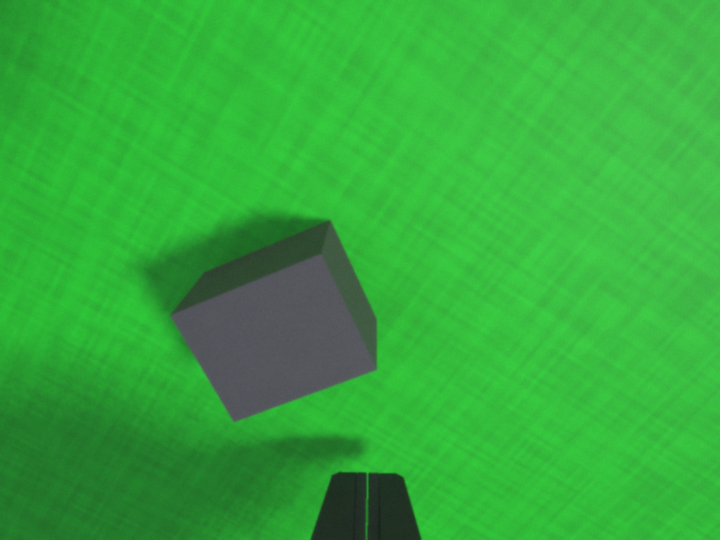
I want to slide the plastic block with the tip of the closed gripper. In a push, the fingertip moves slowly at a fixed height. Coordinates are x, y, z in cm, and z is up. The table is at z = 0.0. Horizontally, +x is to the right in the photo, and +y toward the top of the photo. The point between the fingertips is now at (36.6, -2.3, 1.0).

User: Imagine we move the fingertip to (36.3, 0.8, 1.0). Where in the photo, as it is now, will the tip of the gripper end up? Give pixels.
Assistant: (349, 339)

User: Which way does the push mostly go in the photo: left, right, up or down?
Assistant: up

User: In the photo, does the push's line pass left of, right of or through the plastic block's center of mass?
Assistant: Right of it

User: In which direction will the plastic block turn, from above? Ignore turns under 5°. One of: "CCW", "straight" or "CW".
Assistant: CCW

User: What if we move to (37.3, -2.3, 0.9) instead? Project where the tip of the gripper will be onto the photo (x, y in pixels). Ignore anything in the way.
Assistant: (404, 475)
